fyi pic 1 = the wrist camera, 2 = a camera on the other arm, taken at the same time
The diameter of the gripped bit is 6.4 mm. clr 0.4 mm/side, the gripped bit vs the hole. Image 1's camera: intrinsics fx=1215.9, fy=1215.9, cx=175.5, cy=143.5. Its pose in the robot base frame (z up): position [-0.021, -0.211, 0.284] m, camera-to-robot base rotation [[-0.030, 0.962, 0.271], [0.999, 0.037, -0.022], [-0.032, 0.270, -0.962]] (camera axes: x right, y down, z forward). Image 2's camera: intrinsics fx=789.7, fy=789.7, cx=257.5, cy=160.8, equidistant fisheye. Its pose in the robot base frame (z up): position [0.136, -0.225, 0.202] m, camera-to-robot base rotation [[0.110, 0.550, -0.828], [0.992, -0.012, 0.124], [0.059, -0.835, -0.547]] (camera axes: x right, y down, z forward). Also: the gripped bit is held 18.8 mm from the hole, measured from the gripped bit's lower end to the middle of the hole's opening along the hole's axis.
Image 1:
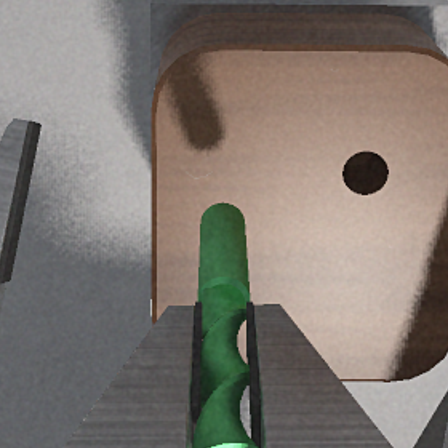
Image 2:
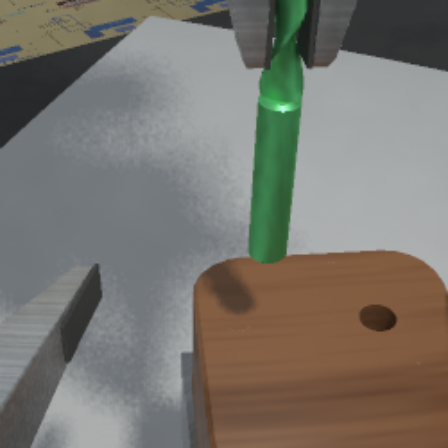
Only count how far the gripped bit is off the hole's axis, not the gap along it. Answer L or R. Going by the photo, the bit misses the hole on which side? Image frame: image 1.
L
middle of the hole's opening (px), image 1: [365, 173]
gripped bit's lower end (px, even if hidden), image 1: [222, 222]
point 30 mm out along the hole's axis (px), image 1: [391, 238]
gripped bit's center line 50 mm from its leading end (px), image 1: [225, 381]
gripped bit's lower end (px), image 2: [267, 253]
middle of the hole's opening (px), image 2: [377, 317]
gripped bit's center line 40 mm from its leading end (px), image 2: [285, 29]
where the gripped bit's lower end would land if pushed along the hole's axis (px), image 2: [260, 333]
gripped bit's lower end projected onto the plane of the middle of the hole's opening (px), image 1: [222, 183]
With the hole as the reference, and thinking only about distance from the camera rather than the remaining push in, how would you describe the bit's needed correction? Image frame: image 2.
Further from the camera
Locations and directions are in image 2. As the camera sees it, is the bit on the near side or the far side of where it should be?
the near side
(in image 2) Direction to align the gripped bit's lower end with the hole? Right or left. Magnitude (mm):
right, 21 mm
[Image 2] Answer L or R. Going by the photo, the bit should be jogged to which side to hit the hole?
R
